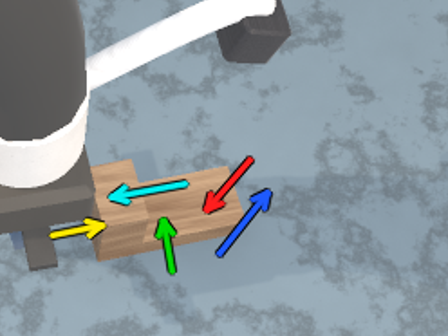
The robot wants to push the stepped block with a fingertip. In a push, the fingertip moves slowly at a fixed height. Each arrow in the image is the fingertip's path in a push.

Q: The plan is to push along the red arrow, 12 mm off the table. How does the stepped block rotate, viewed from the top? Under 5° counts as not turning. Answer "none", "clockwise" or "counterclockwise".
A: clockwise
